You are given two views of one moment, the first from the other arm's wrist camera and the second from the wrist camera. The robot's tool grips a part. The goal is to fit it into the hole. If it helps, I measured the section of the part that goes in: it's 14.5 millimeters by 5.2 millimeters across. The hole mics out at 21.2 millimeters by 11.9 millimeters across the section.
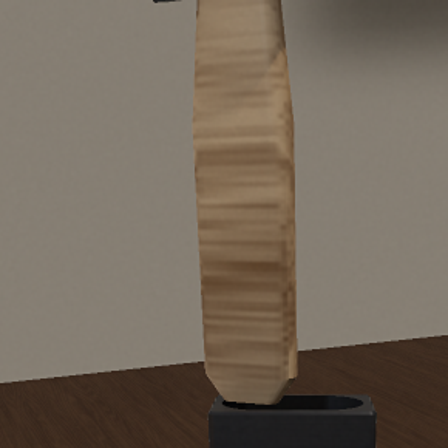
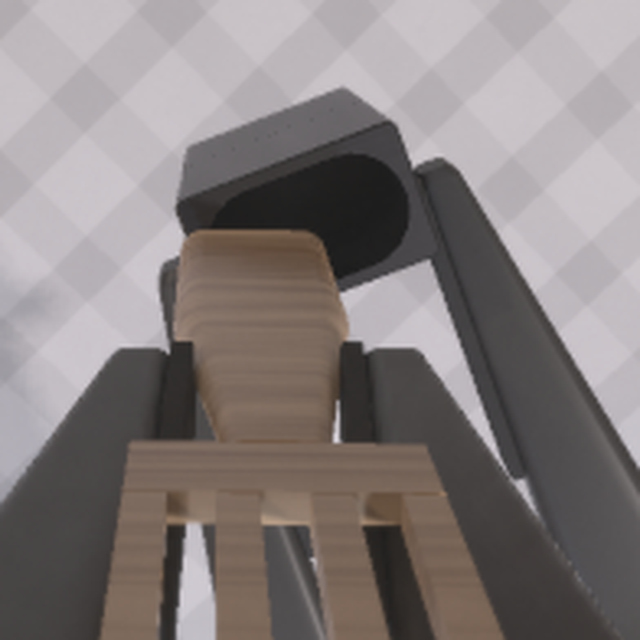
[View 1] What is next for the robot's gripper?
Swing the part's tail end 2° away from the viewer, pivoting on its leading end. Turn it 22° anticlockwise, as seen from its tail end. Shift the part 6.1 mm to the right. Then guide it straight in.
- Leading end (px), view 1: (251, 400)
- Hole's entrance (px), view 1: (292, 402)
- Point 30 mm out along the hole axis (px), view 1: (292, 185)
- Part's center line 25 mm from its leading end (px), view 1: (245, 222)
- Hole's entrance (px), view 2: (308, 229)
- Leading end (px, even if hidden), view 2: (251, 248)
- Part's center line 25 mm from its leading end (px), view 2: (257, 298)
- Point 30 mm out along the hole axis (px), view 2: (326, 272)
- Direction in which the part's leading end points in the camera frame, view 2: [-0.05, -0.25, 0.97]
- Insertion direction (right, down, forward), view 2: [-0.05, -0.21, 0.98]
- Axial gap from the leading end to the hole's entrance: 0.2 mm
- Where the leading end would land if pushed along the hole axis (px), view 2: (251, 248)
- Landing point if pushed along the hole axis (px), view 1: (251, 402)
